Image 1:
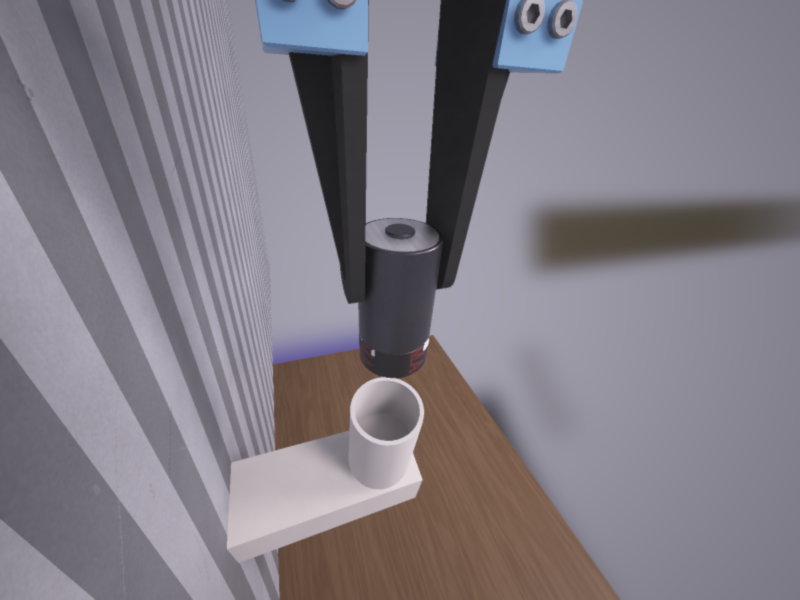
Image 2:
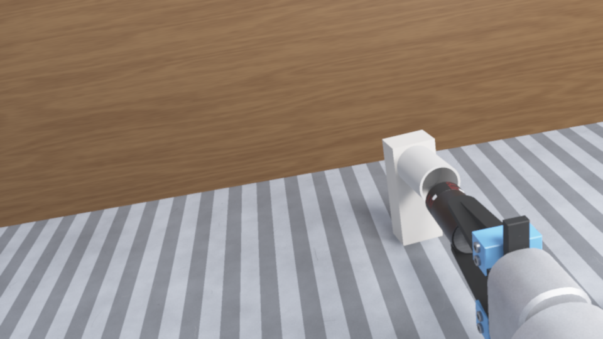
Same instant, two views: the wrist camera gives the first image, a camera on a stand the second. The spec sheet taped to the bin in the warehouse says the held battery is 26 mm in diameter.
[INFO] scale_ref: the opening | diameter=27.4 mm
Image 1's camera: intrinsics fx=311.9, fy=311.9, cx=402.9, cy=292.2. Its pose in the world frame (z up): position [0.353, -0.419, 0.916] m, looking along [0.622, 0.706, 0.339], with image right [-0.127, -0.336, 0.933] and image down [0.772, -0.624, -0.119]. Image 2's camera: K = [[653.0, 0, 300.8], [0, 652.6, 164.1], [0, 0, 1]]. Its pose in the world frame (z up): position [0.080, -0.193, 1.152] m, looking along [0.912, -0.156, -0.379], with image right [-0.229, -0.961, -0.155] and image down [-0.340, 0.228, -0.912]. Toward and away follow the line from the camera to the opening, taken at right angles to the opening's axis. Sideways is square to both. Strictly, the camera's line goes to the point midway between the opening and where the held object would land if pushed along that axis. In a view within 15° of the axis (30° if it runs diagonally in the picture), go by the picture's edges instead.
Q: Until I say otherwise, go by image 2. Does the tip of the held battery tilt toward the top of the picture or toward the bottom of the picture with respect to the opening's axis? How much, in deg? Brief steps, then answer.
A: Tip at [443, 199]
10 mm back along its center line: [449, 205]
If it were straight, that would be at [450, 205]
The difference has a component of 1.5 px toward the bottom of the picture
At about 1.54 px/mm, that's 1.5 / 1.54 = 1.0 mm
Its back end leans asin(1.0 / 10) = 6° that way, so its tip points toward the top of the picture
Answer: up, 6°
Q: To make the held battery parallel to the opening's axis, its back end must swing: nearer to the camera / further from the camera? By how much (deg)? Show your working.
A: Tip at [443, 199]
10 mm back along its center line: [449, 205]
If it were straight, that would be at [450, 205]
The difference has a component of 0.3 px nearer to the camera
At about 1.28 px/mm, that's 0.3 / 1.28 = 0.2 mm
Its back end leans asin(0.2 / 10) = 1° that way, so its tip points further from the camera
Answer: further, 1°
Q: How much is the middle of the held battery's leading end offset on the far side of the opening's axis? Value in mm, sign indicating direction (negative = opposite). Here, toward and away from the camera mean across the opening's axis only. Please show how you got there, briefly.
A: Image 2: tip at [443, 199], opening at [440, 185]
Image 1: tip at [393, 352], opening at [387, 408]
Let g be the gap along the axis, d the offset away from image 2's camera, and s the offset downward in image 2
s ≈ 5.2 mm
In image 2 it looks 7.8 mm out along the axis: 0.55 g + 0.83 d - 0.01 s = 7.8
In image 1 it looks 20.3 mm out along the axis: 0.52 g - 0.78 d + 0.36 s = 20.3
Solving: g = 24.9 mm, d = -7.0 mm
Answer: -7.0
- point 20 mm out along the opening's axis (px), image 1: [392, 379]
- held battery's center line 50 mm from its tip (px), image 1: [400, 233]
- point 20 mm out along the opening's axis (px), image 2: [452, 196]
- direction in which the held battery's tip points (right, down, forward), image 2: [-0.14, -0.40, 0.91]
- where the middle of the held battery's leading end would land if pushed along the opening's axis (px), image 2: [428, 185]
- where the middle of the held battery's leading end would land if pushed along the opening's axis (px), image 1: [387, 389]
